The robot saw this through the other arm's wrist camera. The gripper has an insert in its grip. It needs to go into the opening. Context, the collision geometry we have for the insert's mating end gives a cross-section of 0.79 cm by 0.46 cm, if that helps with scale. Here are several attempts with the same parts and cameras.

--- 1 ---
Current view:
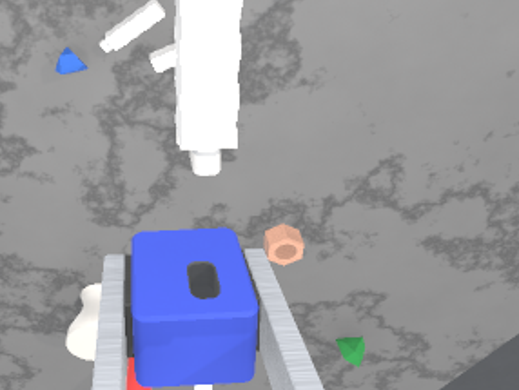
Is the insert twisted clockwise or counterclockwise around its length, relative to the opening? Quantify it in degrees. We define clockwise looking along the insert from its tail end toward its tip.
0°
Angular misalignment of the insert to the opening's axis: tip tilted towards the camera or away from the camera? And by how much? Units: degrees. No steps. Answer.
0°
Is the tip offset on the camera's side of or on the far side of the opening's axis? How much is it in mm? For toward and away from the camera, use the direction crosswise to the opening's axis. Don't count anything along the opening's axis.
0.0 mm
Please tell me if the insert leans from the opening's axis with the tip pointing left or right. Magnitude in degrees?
0°
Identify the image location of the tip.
[204, 162]
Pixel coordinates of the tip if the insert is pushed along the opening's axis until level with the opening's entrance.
[203, 278]
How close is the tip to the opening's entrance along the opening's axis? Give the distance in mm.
25.0 mm

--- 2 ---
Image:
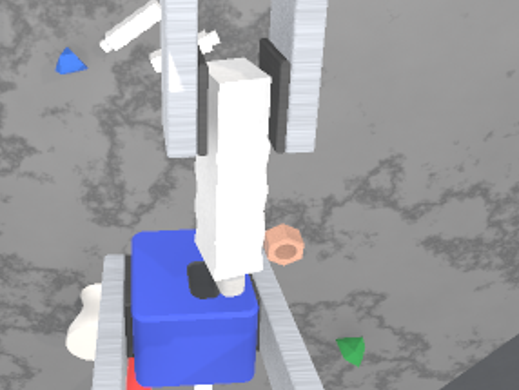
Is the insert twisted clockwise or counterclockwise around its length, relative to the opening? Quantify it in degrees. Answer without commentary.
12° counterclockwise
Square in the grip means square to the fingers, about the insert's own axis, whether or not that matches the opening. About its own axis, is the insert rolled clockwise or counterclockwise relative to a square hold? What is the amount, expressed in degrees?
12° counterclockwise
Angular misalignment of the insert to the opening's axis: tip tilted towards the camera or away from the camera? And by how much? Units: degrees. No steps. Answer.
0°
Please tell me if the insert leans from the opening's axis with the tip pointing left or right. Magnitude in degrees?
0°
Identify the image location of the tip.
[226, 279]
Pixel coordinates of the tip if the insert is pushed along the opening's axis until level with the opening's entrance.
[226, 280]
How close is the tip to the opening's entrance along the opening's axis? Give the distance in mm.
0.1 mm

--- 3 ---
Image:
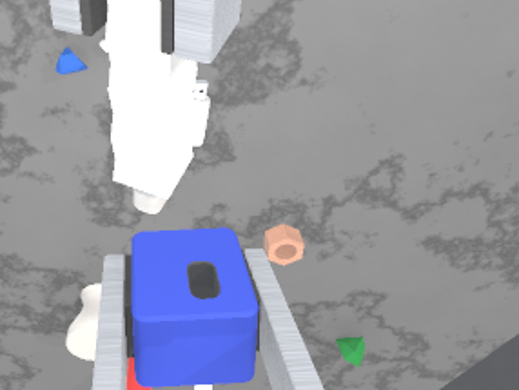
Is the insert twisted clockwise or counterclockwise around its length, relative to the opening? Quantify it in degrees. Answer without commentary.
28° clockwise
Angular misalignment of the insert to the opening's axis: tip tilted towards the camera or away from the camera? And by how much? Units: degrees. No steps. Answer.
9° away
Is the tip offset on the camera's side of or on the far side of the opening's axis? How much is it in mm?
6.4 mm to the camera's side
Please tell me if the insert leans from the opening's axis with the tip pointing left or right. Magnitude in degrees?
2° left
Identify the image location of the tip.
[154, 195]
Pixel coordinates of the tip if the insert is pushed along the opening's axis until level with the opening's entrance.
[157, 306]
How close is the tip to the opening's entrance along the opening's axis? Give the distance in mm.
22.9 mm
